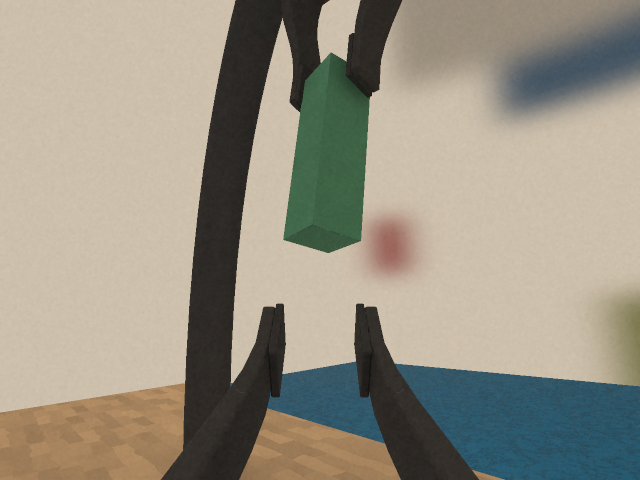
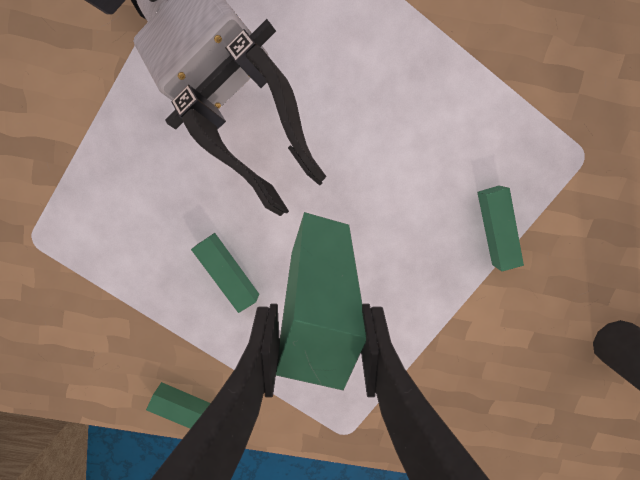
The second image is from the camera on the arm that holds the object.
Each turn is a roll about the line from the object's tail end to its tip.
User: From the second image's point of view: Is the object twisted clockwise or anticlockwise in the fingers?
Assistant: Clockwise
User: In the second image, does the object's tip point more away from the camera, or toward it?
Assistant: Away
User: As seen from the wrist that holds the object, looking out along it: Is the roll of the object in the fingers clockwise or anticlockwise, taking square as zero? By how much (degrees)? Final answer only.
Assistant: Clockwise, 17.0°
